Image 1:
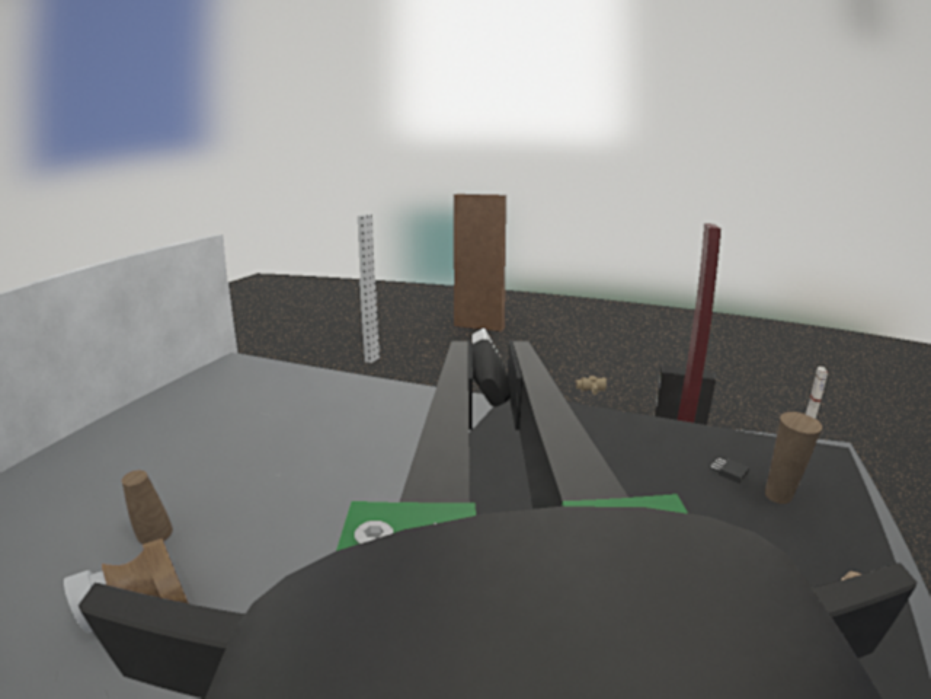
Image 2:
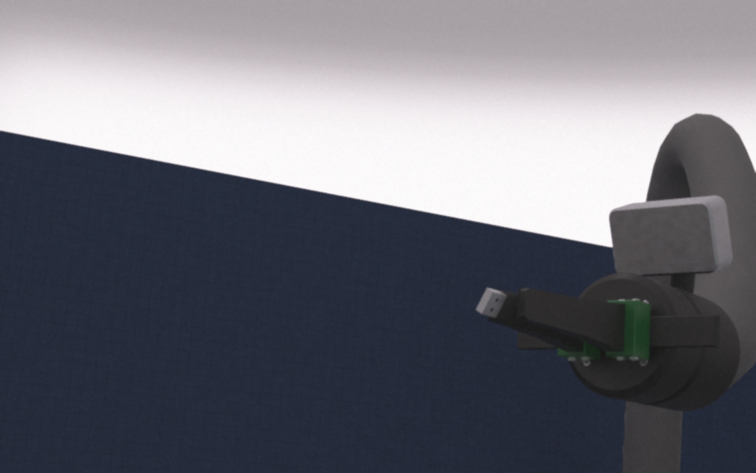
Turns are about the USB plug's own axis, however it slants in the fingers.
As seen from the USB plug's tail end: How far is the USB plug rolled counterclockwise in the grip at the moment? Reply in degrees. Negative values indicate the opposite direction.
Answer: +30
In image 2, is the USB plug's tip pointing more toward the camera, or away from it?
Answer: toward
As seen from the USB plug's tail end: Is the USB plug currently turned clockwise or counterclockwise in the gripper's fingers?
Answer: counterclockwise
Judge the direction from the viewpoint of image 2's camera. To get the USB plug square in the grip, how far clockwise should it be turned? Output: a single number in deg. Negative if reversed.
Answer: -30
